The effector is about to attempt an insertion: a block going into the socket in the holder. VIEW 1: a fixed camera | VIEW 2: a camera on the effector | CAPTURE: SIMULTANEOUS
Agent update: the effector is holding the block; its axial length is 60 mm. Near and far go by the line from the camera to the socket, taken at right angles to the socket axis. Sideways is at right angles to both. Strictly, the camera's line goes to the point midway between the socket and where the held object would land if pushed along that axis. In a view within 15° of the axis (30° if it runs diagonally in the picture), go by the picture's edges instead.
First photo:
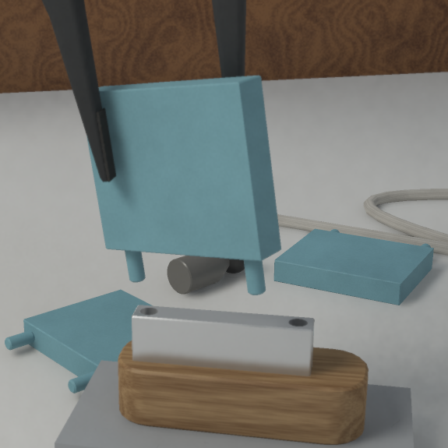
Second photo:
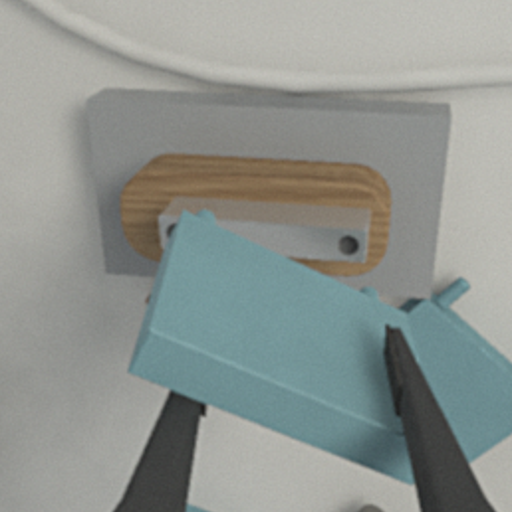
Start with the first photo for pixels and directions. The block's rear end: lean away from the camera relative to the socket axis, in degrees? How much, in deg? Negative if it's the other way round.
4

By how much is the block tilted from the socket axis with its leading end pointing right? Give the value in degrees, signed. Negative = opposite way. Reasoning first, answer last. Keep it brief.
Leading end at (194, 286)
50 mm back along its center line: (170, 121)
If it were straight, that would be at (195, 121)
The difference has a component of 25.3 px left
At about 3.55 px/mm, that's 25.3 / 3.55 = 7.1 mm
Its rear end leans asin(7.1 / 50) = 8° that way, so its leading end points right
Final answer: 8

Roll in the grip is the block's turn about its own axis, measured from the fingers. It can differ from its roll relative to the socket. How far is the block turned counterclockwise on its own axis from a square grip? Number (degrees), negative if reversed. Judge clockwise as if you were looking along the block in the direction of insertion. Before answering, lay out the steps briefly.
Across its leading end, its midline runs from (131, 279) to (264, 293)
Square in the fingers, that would run from (114, 292) to (278, 279)
So it's rolled about 28° clockwise
Final answer: -28

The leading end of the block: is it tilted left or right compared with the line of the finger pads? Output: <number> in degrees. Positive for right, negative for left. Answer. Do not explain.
0

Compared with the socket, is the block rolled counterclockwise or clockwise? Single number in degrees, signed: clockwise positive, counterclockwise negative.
27

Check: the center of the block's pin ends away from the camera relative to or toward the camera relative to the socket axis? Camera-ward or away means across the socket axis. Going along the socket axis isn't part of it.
Away

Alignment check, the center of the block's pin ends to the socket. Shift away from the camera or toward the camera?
Toward
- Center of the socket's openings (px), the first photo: (222, 316)
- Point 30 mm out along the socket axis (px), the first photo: (223, 222)
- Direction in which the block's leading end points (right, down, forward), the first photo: [0.16, 0.94, 0.29]
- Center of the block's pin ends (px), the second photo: (288, 257)
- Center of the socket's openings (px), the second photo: (261, 239)
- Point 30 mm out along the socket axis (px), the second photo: (236, 291)
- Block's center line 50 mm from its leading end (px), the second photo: (289, 378)
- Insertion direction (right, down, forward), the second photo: [0.15, -0.47, 0.87]
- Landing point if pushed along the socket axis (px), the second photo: (294, 243)
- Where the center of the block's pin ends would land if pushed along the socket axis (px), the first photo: (194, 314)
